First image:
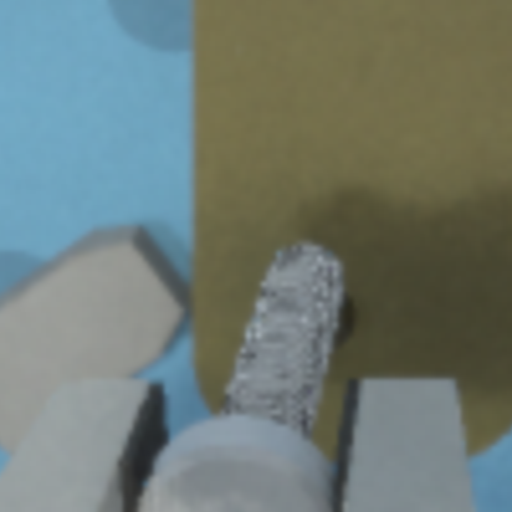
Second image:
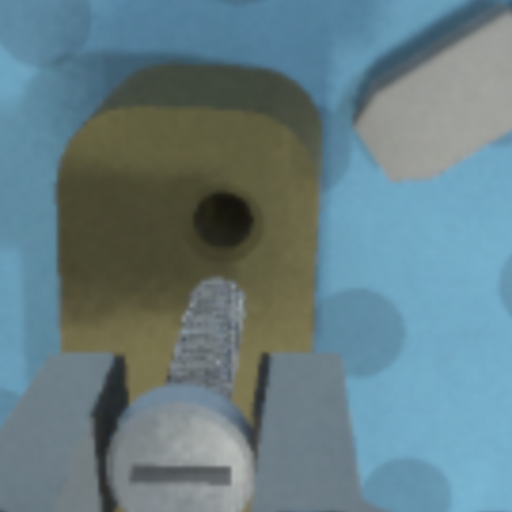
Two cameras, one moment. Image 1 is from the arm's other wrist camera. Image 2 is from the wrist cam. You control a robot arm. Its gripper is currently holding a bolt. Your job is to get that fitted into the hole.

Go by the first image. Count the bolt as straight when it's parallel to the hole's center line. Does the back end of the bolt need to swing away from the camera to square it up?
No
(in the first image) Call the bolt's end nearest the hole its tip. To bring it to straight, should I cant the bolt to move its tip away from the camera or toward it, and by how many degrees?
Tip away from the camera, 2°
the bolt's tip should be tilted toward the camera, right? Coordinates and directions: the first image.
no
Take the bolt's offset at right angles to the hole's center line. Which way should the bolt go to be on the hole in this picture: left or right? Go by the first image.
right
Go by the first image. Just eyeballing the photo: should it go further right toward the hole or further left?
It should go further right.
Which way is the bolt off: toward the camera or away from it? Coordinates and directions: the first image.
Toward the camera, 8.4 mm.
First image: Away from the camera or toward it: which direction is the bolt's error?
Toward the camera.
